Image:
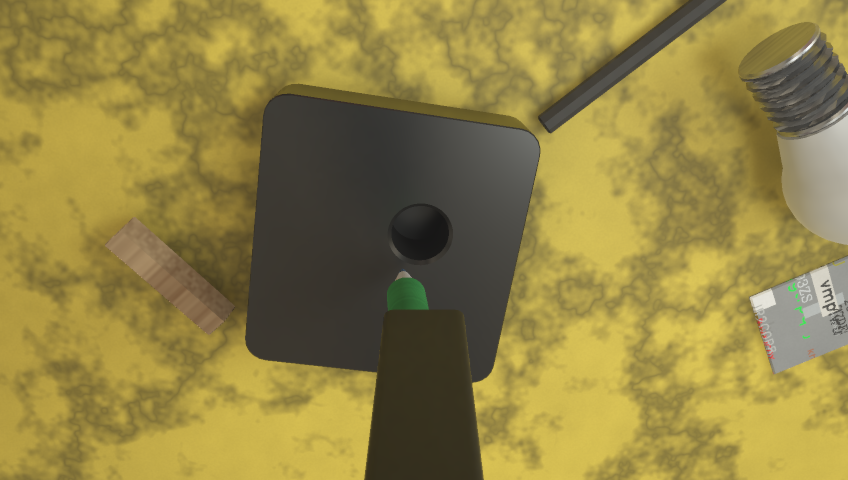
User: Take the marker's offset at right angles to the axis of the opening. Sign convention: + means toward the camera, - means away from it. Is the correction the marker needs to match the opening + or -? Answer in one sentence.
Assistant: The correction is +.

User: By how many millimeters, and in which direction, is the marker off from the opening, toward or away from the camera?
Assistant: 10.7 mm away from the camera

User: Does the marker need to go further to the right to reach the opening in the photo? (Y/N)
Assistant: Y

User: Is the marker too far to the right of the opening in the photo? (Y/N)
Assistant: N

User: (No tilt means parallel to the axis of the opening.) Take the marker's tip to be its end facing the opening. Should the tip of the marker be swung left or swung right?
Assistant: It should be swung right.
